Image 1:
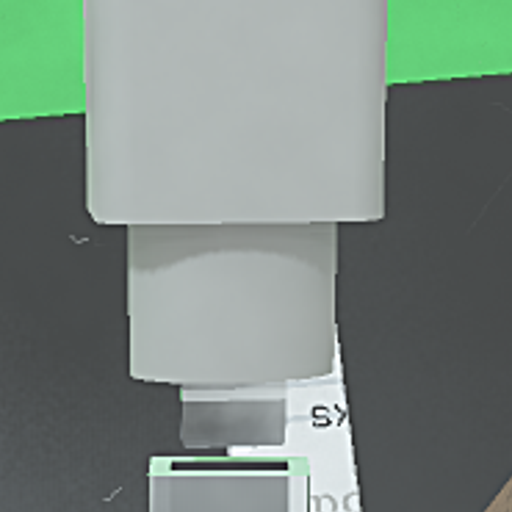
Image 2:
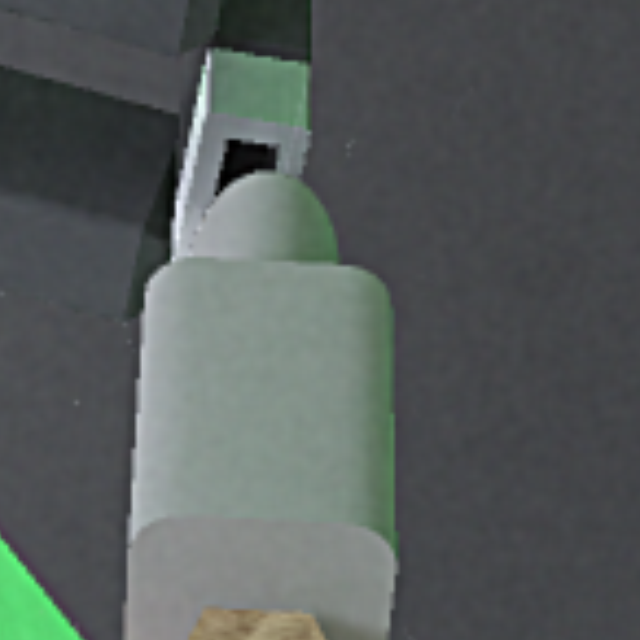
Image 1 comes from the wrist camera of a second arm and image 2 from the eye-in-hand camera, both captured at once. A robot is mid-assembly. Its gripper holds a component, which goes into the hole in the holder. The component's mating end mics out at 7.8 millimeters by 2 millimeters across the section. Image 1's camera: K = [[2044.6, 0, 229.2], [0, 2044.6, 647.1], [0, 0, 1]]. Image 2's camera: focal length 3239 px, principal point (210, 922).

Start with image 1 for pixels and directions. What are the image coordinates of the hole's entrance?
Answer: (229, 465)
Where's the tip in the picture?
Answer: (232, 444)
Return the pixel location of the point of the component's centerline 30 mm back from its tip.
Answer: (232, 27)
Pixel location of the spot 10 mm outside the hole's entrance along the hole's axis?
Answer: (229, 332)
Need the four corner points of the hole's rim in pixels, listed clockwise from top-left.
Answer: (171, 461), (288, 461), (289, 470), (169, 470)
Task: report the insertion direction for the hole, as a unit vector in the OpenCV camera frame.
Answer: [0.00, 0.95, 0.32]
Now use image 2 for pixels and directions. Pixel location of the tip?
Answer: (264, 226)
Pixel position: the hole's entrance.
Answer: (239, 205)
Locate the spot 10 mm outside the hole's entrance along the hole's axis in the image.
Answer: (235, 311)
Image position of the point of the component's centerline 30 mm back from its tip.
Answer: (255, 573)
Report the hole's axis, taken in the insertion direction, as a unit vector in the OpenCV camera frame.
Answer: [0.03, -0.74, 0.67]
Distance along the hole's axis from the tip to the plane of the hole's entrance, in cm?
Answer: 0.13 cm
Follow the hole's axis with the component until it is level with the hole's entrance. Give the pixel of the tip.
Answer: (264, 212)
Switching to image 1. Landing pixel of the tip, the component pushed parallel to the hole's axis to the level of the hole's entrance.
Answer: (232, 461)
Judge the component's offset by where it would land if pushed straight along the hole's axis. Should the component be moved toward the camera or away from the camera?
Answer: toward the camera
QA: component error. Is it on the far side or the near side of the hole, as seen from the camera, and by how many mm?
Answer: Far side, 1.5 mm
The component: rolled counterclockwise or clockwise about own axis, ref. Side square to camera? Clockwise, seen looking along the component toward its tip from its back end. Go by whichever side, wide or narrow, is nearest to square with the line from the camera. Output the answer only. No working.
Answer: counterclockwise
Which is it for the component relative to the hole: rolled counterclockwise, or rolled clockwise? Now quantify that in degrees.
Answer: counterclockwise, 7.5°
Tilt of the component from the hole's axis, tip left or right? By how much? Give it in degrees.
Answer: 0.0°
